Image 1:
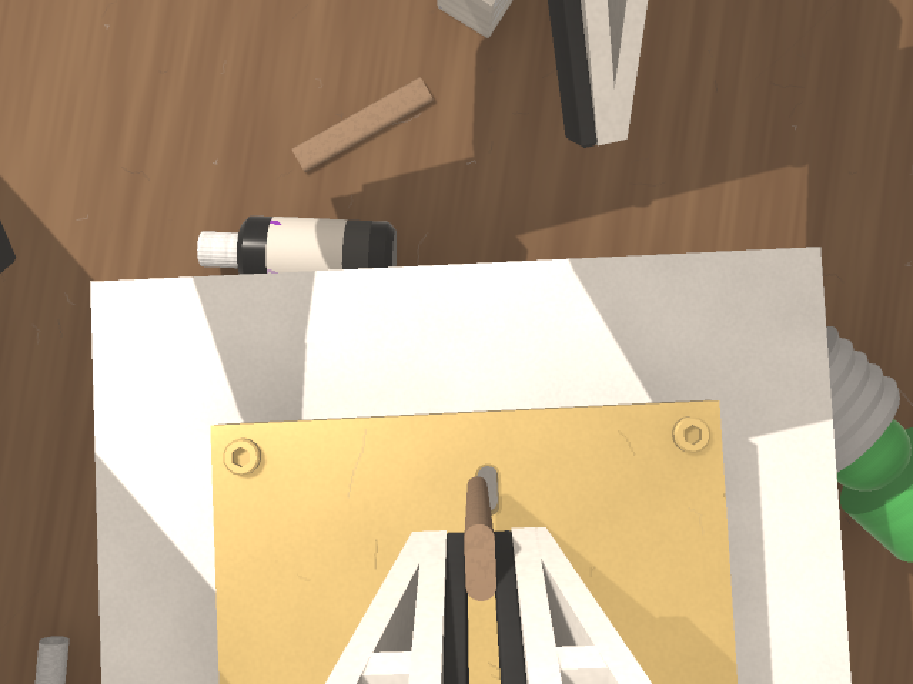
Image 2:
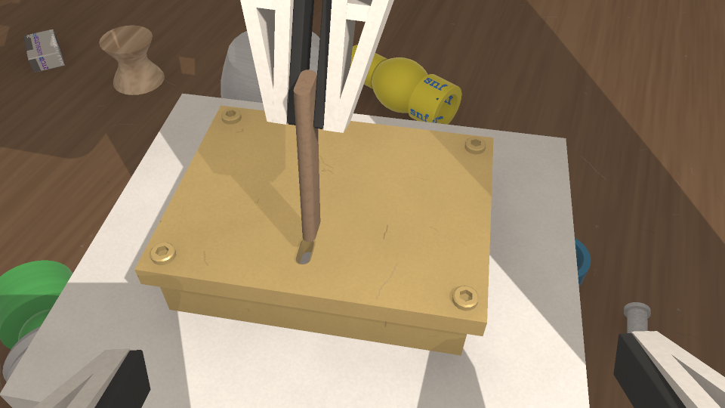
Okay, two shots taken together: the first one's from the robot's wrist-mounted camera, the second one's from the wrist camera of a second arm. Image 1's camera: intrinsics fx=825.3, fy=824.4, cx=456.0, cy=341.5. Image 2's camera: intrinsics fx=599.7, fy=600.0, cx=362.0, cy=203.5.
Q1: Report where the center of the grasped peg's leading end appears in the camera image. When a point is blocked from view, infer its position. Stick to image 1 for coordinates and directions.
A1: (477, 501)

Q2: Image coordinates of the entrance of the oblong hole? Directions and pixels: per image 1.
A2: (488, 491)

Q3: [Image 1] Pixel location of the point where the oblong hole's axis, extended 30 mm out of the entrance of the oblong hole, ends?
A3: (498, 520)

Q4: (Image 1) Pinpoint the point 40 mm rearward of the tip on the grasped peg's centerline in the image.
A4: (479, 553)

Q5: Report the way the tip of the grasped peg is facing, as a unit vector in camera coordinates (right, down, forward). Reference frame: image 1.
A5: [0.02, 0.05, 1.00]

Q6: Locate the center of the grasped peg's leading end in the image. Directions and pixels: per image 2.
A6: (311, 229)

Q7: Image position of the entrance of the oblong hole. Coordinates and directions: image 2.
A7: (304, 250)

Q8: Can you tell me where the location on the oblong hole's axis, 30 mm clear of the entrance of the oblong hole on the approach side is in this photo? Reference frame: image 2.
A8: (296, 166)

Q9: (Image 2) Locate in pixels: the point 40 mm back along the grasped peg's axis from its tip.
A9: (306, 100)

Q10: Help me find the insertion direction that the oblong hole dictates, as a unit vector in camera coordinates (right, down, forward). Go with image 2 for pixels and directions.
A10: [-0.01, 0.67, 0.74]

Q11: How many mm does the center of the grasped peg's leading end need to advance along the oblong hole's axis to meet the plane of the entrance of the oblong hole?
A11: 8.3 mm

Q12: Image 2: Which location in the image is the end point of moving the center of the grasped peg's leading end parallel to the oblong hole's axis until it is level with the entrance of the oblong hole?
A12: (313, 249)

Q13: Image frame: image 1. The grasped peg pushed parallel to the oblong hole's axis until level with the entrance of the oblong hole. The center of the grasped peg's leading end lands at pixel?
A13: (476, 494)

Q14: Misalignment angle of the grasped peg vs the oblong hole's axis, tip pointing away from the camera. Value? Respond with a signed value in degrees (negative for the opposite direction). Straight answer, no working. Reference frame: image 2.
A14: 0

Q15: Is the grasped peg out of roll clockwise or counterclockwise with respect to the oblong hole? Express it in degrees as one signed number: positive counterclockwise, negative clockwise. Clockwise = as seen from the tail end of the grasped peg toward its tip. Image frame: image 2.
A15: -1

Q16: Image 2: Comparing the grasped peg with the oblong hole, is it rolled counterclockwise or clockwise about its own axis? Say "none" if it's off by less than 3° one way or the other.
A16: none

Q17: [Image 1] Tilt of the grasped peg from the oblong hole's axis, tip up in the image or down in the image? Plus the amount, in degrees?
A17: 0°

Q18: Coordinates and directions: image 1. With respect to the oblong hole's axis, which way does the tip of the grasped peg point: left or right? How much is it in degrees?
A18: Right, 1°
